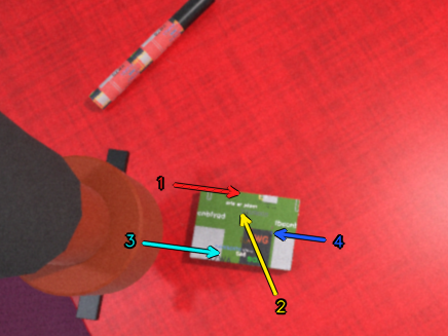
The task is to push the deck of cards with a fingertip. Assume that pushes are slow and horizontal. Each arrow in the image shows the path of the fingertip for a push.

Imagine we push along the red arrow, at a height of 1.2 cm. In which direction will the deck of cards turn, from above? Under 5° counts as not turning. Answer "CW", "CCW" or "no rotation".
CW
